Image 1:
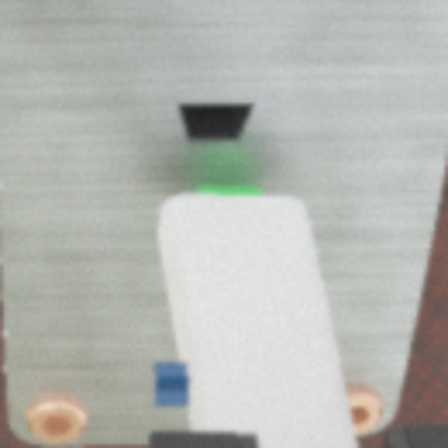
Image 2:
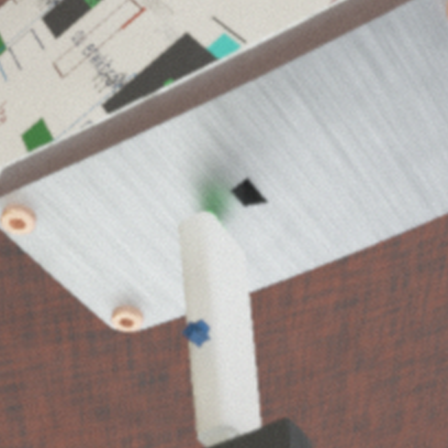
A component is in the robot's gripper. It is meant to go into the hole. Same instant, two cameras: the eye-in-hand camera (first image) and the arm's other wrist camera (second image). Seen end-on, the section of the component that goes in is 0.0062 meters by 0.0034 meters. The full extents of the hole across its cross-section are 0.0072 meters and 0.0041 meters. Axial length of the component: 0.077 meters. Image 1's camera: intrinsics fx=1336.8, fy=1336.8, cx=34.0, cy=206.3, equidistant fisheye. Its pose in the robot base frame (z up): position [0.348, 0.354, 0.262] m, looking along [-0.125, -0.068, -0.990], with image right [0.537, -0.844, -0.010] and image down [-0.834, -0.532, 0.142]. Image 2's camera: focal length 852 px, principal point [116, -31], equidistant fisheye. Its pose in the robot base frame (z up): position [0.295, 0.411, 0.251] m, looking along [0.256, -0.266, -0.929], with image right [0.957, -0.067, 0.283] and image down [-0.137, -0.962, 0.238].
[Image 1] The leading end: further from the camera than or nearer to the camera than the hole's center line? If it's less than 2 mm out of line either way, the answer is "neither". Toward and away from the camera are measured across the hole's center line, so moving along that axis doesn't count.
Further
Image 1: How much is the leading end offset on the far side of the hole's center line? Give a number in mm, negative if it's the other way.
8.9
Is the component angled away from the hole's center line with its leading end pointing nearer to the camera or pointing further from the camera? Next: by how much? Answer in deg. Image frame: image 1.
Further, 7°
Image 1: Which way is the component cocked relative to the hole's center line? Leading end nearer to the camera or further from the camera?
Further
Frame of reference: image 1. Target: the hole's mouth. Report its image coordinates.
[215, 123]
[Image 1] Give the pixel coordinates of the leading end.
[227, 200]
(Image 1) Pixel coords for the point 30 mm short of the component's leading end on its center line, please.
[262, 377]
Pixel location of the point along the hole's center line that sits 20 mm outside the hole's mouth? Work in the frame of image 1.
[240, 250]
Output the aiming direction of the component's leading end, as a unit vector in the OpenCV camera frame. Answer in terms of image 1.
[0.03, -0.48, 0.88]
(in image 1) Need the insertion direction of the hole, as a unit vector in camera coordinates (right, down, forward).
[0.00, -0.59, 0.81]
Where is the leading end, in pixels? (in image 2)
[209, 221]
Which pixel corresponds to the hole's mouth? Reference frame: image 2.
[247, 194]
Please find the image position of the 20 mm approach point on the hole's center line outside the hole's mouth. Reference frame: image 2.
[248, 285]
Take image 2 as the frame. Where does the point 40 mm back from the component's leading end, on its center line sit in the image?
[227, 404]
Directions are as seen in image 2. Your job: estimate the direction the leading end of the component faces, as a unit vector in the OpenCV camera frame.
[0.02, -0.43, 0.90]
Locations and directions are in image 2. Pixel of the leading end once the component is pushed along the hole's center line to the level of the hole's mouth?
[209, 218]
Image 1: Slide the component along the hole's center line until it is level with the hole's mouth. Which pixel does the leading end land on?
[226, 196]
